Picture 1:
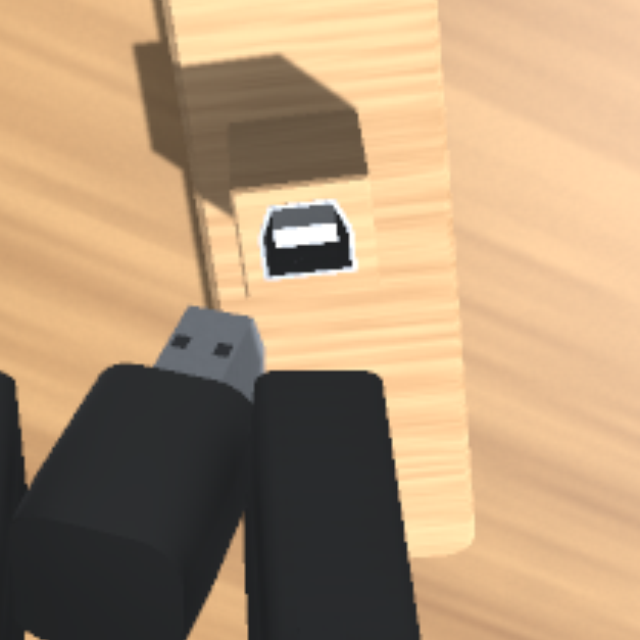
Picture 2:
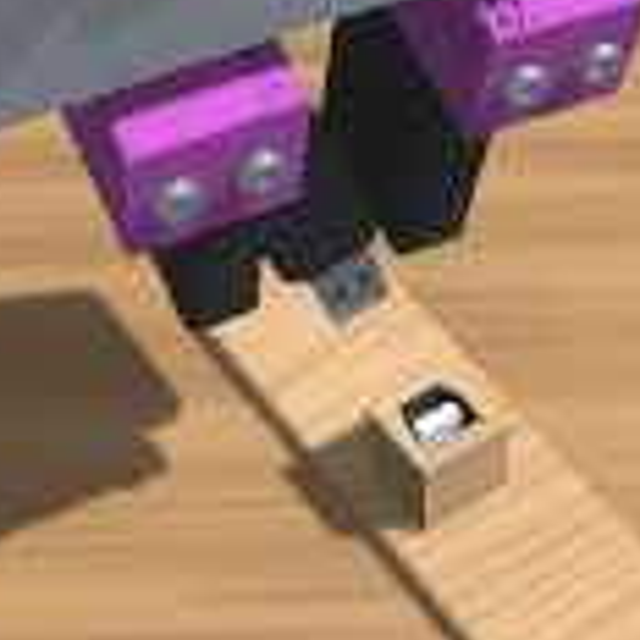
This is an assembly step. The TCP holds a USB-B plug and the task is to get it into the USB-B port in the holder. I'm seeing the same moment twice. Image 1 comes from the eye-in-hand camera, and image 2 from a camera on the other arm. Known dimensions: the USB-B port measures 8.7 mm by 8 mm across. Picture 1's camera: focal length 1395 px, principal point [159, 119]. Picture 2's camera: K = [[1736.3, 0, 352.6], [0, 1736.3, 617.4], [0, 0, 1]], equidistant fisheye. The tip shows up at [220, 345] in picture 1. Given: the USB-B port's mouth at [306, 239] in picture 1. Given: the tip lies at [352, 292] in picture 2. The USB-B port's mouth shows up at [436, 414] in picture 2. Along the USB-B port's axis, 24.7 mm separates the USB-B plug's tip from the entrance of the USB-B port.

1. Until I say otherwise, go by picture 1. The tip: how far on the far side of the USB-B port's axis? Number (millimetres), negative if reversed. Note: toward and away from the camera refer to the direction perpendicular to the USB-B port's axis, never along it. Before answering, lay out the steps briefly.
Picture 1: tip at [220, 345], USB-B port at [306, 239]
Picture 2: tip at [352, 292], USB-B port at [436, 414]
Let g be the gap along the axis, d the offset away from picture 1's camera, and s the offset to the right in picture 1
s ≈ -8.4 mm
In picture 1 it looks 8.3 mm out along the axis: 0.54 g + 0.84 d + 0.05 s = 8.3
In picture 2 it looks 15.0 mm out along the axis: 0.59 g - 0.69 d + 0.42 s = 15.0
Solving: g = 24.9 mm, d = -5.6 mm
Final answer: -5.6
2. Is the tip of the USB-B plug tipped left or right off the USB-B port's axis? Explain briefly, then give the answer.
Tip at [220, 345]
30 mm back along its center line: [93, 588]
If it were straight, that would be at [219, 622]
The difference has a component of 124.2 px left
At about 15.06 px/mm, that's 124.2 / 15.06 = 8.2 mm
Its tail end leans asin(8.2 / 30) = 16° that way, so its tip points right
Final answer: Right
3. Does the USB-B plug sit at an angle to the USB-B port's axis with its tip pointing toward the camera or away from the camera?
Away
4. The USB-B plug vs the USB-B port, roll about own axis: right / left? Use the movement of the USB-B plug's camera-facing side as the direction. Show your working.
Across its tip, its midline runs from [175, 337] to [265, 355]
Matched to the USB-B port, that would run from [175, 343] to [265, 348]
So it's rolled about 9° right
Final answer: Right
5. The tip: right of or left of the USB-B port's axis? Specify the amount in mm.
8.4 mm left
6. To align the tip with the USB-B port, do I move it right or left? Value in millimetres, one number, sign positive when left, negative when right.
-8.4
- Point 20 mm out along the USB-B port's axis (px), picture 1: [318, 360]
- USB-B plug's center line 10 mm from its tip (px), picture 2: [325, 245]
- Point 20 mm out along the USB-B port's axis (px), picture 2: [435, 318]
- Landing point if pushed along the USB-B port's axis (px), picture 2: [361, 412]
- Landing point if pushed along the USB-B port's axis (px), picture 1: [220, 196]
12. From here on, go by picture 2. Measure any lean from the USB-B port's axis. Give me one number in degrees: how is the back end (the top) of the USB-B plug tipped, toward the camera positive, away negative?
+4°
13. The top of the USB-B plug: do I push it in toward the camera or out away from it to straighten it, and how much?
Out away from the camera, 4 degrees
